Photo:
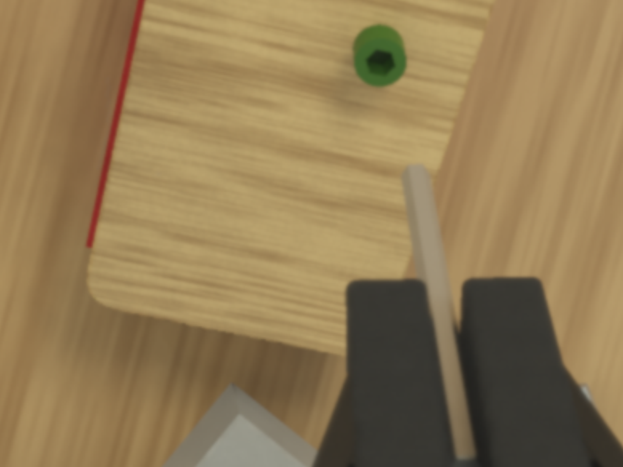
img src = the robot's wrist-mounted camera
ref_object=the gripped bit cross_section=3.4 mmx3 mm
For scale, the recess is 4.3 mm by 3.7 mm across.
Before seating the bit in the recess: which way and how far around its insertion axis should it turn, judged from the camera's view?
clockwise 15°

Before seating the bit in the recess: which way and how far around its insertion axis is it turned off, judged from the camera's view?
counterclockwise 15°

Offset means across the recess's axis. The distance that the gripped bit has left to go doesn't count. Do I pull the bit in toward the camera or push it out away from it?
Pull it in toward the camera, 0.7 mm.

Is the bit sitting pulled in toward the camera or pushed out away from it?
Pushed out away from the camera, 0.7 mm.

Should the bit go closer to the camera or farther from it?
Closer

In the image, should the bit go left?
Yes

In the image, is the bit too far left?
No

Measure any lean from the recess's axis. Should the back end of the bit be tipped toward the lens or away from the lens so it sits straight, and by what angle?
Toward the lens, 7°

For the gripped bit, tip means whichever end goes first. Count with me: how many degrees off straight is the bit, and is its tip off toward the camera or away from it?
7 degrees, toward the camera.

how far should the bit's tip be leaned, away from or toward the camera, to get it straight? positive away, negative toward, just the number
+7°
